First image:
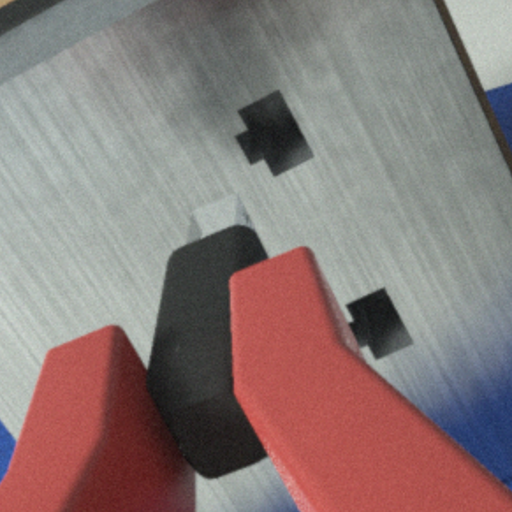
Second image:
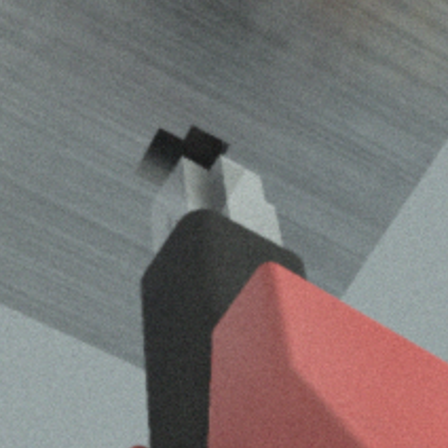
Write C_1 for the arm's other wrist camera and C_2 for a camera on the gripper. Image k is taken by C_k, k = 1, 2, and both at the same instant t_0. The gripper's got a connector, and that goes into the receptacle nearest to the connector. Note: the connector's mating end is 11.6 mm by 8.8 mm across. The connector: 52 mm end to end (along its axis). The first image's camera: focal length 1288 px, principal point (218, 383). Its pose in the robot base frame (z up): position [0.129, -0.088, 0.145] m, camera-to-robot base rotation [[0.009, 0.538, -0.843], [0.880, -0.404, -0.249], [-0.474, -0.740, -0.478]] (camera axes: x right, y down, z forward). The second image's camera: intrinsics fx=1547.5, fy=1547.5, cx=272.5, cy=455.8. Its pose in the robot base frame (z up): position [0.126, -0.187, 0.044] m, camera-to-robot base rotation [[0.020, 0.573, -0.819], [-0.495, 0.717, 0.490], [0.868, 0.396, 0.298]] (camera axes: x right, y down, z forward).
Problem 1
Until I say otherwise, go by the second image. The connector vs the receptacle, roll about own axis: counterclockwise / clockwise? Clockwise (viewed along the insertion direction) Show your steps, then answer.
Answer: Across its tip, its midline runs from (166, 180) to (257, 228)
Matched to the receptacle, that would run from (164, 182) to (259, 226)
So it's rolled about 3° clockwise
So: Clockwise
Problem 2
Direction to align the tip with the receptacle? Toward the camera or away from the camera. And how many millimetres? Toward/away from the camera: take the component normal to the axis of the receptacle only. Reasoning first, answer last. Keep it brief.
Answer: The second image: tip at (212, 204), receptacle at (189, 172)
The first image: tip at (232, 238), receptacle at (276, 134)
Let g be the gap along the axis, d the offset away from the second image's camera, and s the offset to the right in the second image
s ≈ 2.8 mm
In the second image it looks 3.3 mm out along the axis: 0.41 g + 0.91 d - 0.02 s = 3.3
In the first image it looks 12.9 mm out along the axis: 0.38 g - 0.69 d - 0.62 s = 12.9
Solving: g = 24.9 mm, d = -7.5 mm
So: 7.5 mm away
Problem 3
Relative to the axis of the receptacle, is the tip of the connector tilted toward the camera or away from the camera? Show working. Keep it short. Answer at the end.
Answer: If it were straight, the connector would be seen about 25° from end-on
It's seen about 28° from end-on
Its tail end leans 28 - 25 = 3° away from the camera, so its tip points toward the camera
So: Toward
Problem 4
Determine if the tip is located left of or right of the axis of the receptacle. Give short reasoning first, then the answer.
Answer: Tip at (212, 204), receptacle at (189, 172)
Gap along the axis ≈ 25.1 mm
Pushed straight in, it lands at (214, 115)
Its miss has a component of 22.7 px right
Scale that way ≈ 8.2 px/mm
Offset = 22.7 / 8.2 = 2.8 mm
So: Right
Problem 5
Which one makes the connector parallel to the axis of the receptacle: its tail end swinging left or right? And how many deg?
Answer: 4 degrees left
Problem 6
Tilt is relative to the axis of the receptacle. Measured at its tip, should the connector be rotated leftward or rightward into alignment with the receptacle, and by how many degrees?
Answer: Rightward, 4°
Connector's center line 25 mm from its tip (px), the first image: (226, 319)
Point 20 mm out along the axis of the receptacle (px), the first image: (282, 190)
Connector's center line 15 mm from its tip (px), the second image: (222, 275)
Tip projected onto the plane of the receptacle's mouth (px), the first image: (231, 163)
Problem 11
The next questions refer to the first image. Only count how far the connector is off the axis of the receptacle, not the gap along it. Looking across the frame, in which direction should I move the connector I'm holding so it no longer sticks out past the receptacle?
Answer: To the right.
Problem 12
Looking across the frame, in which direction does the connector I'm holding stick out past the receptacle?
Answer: To the left.
